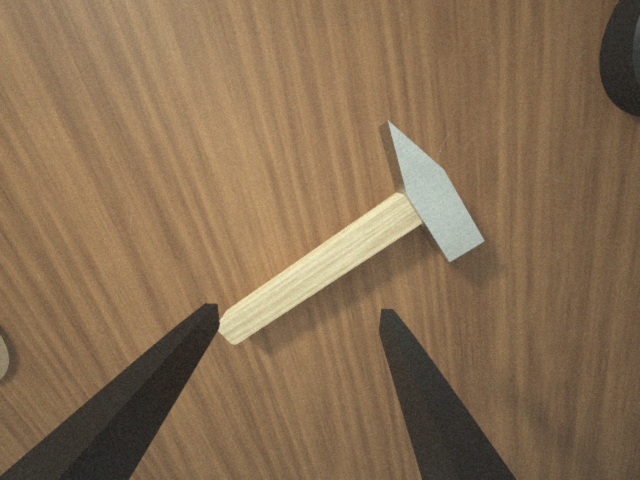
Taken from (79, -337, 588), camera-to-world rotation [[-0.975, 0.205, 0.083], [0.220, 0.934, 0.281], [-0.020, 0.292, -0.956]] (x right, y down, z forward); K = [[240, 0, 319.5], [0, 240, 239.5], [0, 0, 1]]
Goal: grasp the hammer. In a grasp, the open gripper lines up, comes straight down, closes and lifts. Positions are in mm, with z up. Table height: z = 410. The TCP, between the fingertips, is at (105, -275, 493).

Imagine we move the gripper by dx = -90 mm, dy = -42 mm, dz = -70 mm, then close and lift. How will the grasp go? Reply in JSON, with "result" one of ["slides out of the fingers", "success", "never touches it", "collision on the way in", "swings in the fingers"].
{"result": "success"}
